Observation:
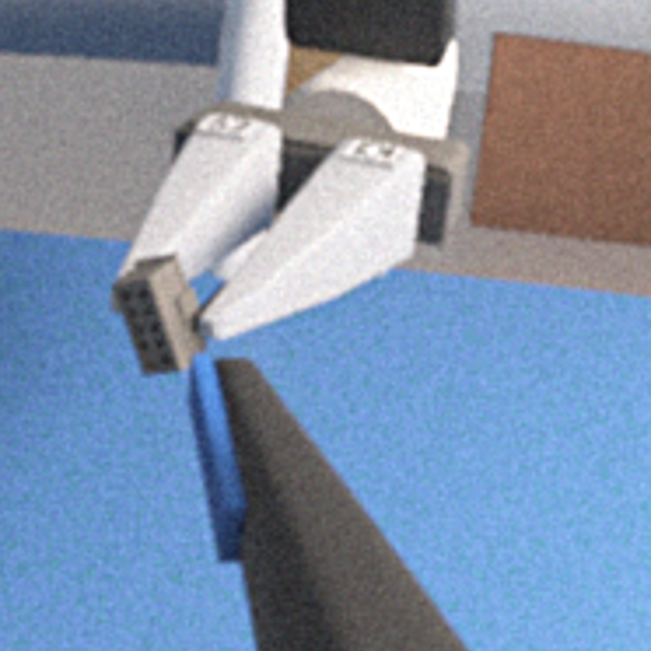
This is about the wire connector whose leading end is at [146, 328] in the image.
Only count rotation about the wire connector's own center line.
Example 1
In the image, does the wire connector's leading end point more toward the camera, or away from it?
Toward
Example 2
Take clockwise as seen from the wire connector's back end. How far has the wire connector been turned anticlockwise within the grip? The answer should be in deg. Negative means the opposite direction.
-23
